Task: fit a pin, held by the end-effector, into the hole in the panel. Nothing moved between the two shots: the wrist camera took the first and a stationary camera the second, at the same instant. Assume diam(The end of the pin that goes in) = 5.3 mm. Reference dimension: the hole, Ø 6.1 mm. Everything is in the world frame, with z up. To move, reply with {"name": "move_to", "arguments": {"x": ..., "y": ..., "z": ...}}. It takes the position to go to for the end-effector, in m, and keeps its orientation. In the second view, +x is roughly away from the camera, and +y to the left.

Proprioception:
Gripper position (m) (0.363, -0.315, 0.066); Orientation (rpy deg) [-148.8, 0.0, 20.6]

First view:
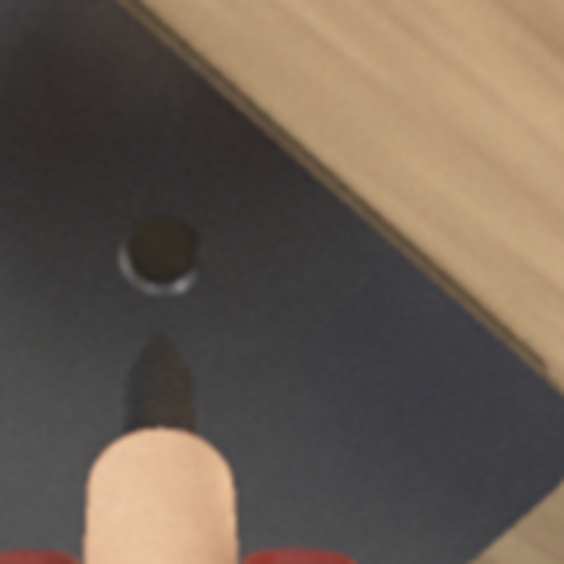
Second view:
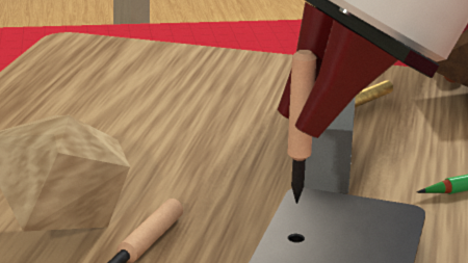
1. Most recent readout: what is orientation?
[-148.8, 0.0, 20.6]
